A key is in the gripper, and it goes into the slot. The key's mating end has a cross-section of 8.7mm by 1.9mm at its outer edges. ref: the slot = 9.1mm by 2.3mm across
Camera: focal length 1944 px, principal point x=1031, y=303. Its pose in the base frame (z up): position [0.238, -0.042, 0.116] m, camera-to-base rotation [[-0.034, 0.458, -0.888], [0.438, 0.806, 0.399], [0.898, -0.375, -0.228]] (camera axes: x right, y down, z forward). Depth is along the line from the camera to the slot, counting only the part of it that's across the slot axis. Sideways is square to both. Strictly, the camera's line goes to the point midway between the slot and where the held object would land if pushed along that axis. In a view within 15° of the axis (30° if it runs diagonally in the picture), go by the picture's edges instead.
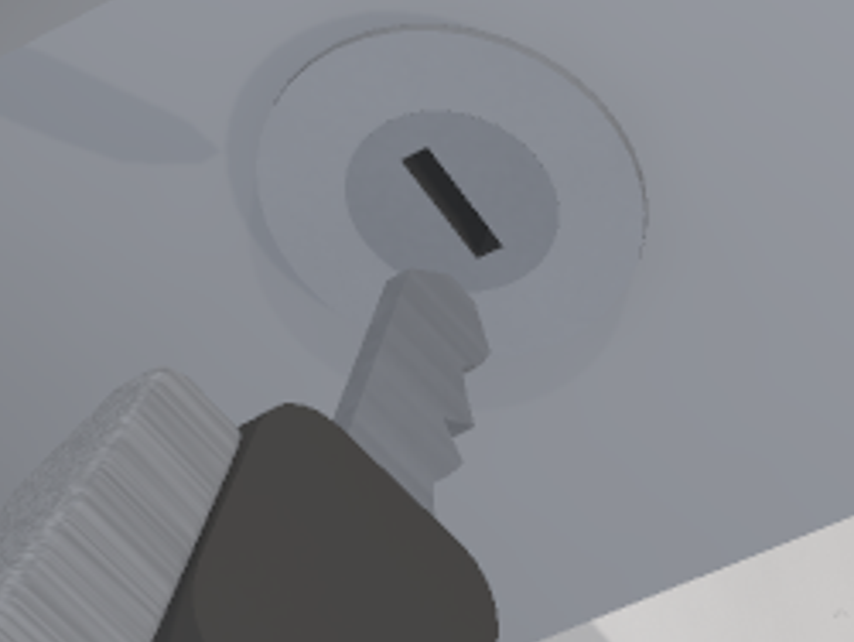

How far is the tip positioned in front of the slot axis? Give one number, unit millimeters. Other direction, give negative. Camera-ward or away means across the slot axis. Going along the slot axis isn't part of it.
-2
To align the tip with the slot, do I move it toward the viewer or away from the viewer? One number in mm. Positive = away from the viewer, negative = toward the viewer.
-2
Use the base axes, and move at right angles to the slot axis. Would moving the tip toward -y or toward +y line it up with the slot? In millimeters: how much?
-y, 3 mm
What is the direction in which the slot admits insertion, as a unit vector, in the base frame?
[-0.99, -0.13, 0.00]
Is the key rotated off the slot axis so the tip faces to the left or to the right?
left
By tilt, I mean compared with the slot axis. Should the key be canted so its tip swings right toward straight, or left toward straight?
Right
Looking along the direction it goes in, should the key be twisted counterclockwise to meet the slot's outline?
No.
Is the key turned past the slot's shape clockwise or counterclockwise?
counterclockwise
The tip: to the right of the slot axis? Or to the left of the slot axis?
right
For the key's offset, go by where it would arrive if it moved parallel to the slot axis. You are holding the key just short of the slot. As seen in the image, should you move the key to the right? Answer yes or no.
No
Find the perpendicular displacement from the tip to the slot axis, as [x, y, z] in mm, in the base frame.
[0.4, -3.0, 0.3]
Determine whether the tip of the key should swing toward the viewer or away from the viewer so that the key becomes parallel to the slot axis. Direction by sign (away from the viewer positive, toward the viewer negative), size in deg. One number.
1
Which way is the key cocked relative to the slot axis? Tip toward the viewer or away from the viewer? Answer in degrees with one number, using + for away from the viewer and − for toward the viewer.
-1
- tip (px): x=450, y=293
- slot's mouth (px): x=452, y=203
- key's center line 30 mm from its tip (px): x=343, y=610
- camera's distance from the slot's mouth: 14.2 cm
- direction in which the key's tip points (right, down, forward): [-0.04, -0.59, 0.81]
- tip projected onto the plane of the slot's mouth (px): x=474, y=237
